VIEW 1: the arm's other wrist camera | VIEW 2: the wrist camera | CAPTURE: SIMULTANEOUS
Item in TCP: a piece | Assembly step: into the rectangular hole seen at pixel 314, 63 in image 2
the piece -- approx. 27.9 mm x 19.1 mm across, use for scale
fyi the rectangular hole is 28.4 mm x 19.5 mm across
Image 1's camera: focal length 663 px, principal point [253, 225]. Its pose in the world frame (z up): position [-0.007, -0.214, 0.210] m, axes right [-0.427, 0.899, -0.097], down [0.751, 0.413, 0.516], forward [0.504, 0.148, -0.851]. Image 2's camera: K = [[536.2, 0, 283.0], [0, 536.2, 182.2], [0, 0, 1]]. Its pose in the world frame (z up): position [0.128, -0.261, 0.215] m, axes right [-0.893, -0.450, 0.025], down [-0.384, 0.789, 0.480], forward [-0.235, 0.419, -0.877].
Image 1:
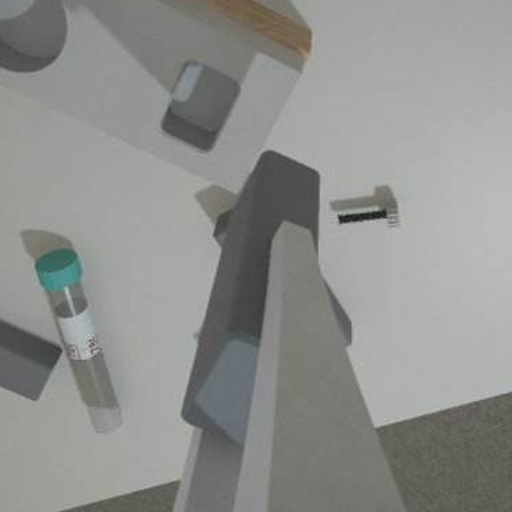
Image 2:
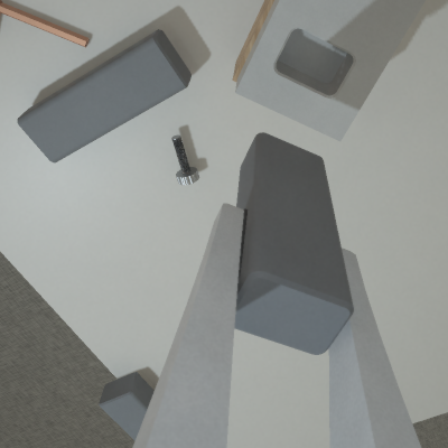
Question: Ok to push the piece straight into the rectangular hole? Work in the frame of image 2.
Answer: Not yet. Move the piece 18 mm right and 26 mm closer to the camera. Then push it straight in.

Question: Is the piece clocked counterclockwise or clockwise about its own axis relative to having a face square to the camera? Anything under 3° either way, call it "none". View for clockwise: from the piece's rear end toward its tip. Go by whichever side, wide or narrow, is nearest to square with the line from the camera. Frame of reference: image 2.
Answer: clockwise
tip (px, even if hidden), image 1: [274, 196]
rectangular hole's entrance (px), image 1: [198, 108]
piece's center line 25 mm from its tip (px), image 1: [267, 240]
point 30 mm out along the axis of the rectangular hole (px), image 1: [181, 144]
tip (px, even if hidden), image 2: [281, 164]
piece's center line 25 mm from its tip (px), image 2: [283, 197]
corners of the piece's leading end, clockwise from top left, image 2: [260, 132], [322, 158], [302, 194], [241, 169]
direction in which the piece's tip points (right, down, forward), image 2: [-0.02, -0.48, 0.88]
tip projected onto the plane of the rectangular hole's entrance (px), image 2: [280, 128]
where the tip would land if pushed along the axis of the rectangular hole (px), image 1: [281, 148]

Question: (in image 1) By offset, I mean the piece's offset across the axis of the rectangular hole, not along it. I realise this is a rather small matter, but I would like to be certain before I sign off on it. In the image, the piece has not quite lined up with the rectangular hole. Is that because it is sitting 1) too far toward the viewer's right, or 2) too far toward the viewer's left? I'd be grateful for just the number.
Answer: 1

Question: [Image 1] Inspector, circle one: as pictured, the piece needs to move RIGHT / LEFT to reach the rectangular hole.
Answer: Left
